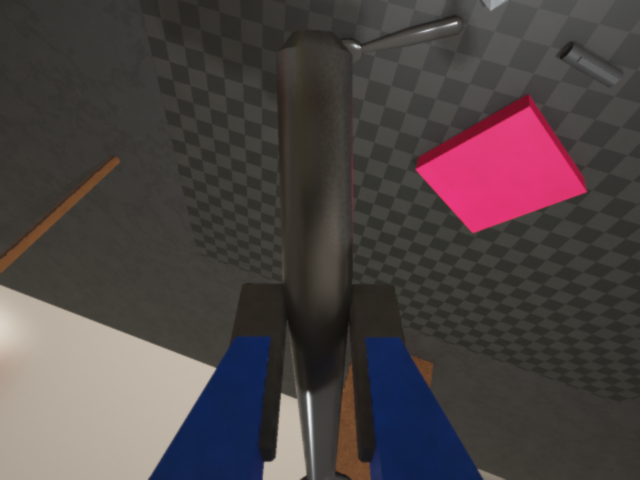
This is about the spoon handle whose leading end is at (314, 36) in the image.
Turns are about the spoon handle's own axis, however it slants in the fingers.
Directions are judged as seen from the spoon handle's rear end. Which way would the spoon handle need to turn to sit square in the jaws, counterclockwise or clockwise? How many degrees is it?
counterclockwise, 11°

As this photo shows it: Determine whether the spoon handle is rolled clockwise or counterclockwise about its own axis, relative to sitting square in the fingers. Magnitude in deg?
clockwise, 11°

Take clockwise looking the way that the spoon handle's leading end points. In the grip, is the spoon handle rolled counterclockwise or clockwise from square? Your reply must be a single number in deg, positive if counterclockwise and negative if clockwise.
-11
